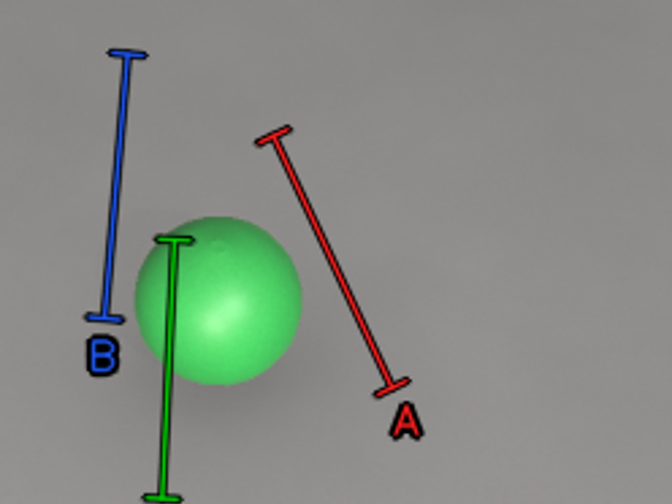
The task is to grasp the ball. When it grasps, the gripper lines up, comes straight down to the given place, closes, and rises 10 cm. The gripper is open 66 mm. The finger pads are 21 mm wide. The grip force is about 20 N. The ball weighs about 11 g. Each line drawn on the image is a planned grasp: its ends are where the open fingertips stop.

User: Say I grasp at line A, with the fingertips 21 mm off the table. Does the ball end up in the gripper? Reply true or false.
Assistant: false
